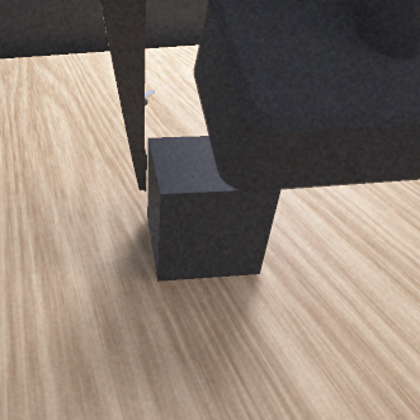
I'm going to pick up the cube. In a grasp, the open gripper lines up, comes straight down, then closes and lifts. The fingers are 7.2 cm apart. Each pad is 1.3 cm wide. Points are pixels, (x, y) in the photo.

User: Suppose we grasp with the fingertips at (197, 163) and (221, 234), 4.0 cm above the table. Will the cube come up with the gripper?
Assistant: Yes
